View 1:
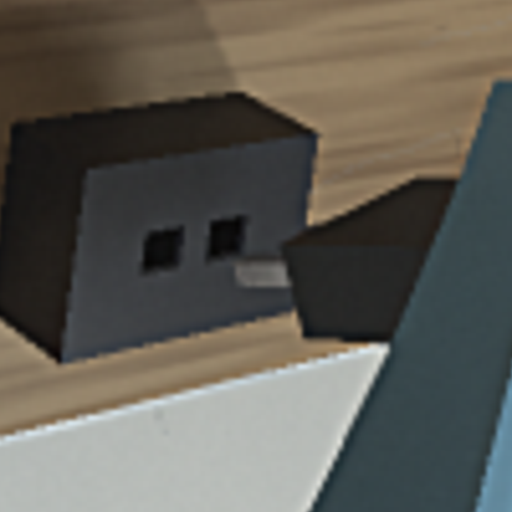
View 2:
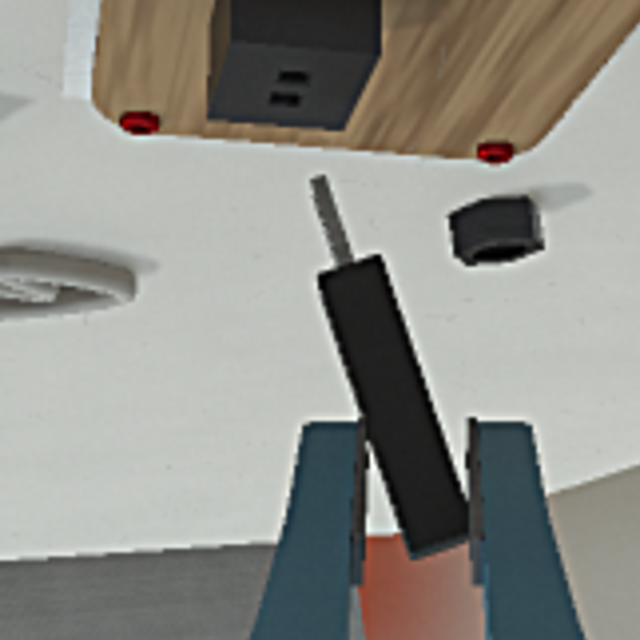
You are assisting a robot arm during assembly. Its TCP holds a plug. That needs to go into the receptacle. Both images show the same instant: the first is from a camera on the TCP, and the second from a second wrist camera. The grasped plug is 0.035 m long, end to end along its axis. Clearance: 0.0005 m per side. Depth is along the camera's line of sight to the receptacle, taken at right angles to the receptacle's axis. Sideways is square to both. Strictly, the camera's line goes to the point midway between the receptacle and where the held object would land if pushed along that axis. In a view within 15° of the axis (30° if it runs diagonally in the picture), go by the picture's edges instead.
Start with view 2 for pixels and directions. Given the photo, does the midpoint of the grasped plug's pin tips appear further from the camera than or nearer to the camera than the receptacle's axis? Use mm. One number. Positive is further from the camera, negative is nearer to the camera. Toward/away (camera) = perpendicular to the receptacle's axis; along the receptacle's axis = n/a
0

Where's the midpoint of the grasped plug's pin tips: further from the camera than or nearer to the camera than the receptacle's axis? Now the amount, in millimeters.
0 mm

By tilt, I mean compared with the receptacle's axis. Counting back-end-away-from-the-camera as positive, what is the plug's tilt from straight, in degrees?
3 degrees

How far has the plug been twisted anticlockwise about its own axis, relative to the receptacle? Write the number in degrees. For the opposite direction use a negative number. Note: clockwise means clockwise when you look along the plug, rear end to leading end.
13
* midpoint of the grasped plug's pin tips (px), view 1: (276, 253)
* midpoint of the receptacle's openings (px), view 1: (195, 244)
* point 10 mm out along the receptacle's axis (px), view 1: (278, 297)
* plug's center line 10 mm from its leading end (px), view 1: (369, 256)
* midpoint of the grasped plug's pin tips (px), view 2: (318, 186)
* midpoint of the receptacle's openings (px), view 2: (290, 89)
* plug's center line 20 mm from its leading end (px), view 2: (388, 390)
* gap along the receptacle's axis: 9 mm
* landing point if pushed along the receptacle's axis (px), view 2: (319, 91)
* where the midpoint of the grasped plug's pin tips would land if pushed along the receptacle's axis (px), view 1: (199, 206)

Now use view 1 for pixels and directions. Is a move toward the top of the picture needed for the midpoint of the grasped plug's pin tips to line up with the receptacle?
no

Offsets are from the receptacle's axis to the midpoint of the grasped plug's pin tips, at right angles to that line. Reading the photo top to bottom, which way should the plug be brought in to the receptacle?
Toward the bottom

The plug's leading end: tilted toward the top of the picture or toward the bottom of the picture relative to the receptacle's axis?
down

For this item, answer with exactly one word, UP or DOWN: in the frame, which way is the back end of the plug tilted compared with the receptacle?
UP
